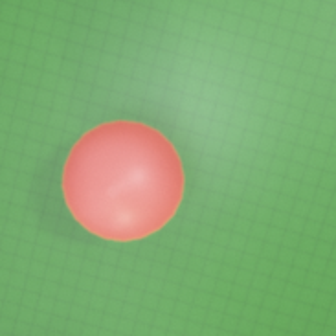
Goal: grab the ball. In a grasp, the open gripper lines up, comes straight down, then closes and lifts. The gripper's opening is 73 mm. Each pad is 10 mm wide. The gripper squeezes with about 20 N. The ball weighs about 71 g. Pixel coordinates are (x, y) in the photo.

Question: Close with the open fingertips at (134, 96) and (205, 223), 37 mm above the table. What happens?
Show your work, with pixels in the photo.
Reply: Way in: clear.
The fingers overlap it by 14 mm from their tips.
They meet a corner or a slope.
That's too steep for friction to hold.
Answer: It slips out as the fingers close.
